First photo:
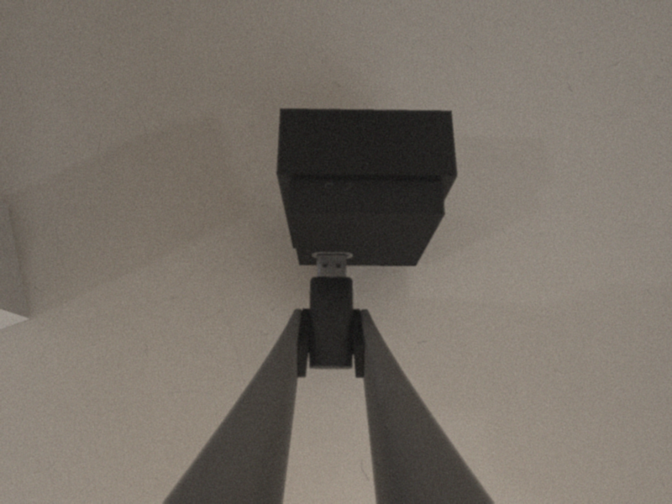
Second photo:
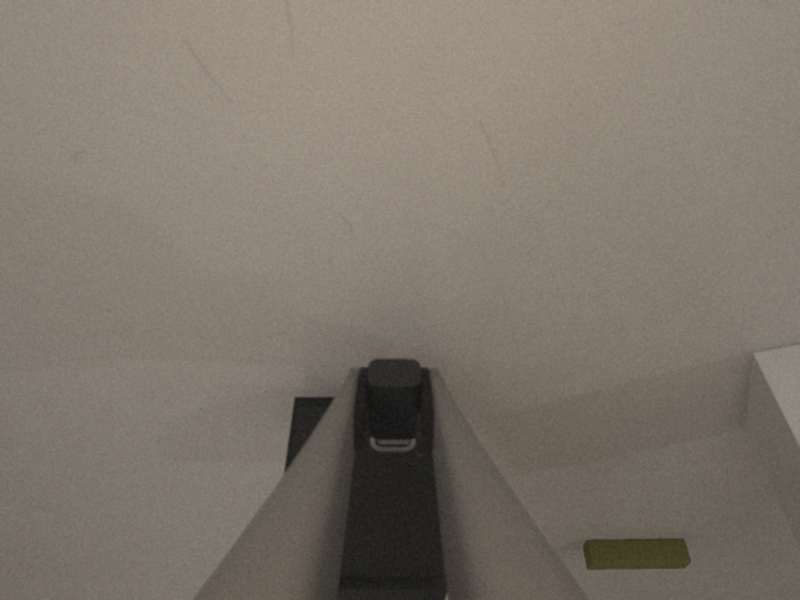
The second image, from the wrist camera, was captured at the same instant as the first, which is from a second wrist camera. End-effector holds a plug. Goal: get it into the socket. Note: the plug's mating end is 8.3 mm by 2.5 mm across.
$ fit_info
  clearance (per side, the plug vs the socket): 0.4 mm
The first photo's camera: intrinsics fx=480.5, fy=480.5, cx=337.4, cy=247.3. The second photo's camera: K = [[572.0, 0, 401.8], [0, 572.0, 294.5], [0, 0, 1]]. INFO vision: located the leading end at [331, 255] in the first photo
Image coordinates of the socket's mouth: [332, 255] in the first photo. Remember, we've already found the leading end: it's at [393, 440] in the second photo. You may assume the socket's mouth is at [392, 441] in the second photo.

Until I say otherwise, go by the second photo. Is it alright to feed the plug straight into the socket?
Yes. It's lined up and straight, so slide it straight in.
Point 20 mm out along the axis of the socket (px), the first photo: [331, 326]
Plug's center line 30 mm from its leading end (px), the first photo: [330, 365]
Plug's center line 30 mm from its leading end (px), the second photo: [394, 373]
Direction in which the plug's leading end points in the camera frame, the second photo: [-0.01, 0.66, 0.75]
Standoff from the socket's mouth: 0 mm
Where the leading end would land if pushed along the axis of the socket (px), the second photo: [393, 440]
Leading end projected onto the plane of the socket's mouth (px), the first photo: [331, 255]
